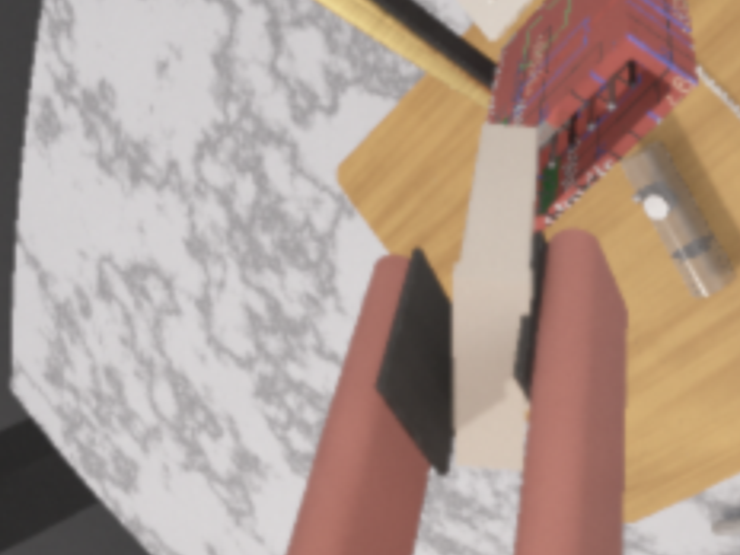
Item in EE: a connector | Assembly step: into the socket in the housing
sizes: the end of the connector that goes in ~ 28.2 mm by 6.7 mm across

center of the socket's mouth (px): (580, 143)
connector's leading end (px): (507, 216)
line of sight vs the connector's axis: 39 degrees
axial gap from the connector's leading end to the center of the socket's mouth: 10 mm
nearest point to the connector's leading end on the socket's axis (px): (578, 190)
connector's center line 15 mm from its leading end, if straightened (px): (494, 300)
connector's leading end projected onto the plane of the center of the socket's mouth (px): (514, 169)

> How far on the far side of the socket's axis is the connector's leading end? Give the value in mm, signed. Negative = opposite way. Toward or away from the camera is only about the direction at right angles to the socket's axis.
6

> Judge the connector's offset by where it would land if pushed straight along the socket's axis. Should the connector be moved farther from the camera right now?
No

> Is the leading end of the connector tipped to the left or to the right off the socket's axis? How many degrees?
1 degree left

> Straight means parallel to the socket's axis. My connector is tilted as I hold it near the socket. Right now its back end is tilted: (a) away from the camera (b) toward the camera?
b

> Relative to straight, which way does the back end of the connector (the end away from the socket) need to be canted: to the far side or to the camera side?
Far side

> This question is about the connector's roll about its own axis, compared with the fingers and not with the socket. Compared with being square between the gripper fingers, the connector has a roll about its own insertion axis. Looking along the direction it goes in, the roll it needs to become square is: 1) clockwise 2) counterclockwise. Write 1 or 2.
2

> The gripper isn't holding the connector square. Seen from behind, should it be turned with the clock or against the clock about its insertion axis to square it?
It should be turned against the clock.

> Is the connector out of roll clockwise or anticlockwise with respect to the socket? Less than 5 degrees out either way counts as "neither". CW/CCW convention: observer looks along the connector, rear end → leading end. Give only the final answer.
anticlockwise

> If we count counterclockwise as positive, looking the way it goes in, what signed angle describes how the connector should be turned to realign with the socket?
-34°
